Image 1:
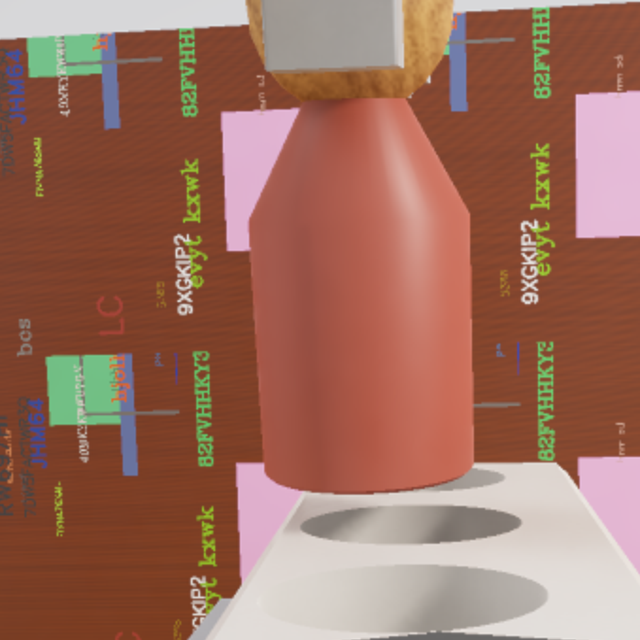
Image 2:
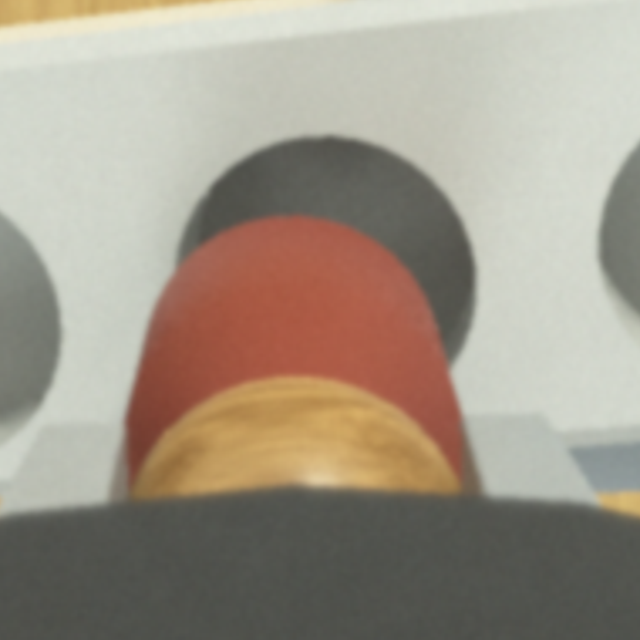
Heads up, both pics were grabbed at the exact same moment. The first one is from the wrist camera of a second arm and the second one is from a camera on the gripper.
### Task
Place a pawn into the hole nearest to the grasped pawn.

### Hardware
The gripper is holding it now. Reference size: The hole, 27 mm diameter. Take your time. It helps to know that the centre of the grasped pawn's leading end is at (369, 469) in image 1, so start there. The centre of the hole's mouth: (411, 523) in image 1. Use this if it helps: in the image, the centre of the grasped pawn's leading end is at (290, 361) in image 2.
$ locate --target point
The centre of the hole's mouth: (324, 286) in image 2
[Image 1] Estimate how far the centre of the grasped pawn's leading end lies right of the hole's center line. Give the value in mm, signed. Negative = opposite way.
-4.9
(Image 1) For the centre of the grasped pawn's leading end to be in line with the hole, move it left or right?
Right
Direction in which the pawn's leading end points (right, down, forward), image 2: [0.04, -0.22, 0.97]
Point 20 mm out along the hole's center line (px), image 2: (305, 337)
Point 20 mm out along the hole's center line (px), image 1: (407, 357)
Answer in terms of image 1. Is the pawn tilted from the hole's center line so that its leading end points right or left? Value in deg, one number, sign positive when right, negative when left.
1
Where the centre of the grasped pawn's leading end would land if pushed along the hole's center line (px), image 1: (370, 519)
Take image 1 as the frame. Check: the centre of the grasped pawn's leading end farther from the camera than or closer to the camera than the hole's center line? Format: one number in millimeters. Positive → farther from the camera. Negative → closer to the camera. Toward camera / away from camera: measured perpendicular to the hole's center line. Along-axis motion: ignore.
3.2
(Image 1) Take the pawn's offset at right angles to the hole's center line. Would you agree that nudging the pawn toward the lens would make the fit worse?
No
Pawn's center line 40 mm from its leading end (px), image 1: (355, 128)
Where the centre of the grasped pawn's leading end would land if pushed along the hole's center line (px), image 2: (297, 344)
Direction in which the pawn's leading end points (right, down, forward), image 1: [0.03, 0.96, 0.29]
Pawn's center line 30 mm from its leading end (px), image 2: (293, 457)
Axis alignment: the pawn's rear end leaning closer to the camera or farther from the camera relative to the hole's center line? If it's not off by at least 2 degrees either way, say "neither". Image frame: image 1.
Closer
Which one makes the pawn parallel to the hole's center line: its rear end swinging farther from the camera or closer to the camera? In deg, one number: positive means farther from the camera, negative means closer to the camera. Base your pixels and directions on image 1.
5
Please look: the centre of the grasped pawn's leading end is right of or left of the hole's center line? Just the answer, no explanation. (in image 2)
Left
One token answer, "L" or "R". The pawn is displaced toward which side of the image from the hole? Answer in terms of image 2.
L
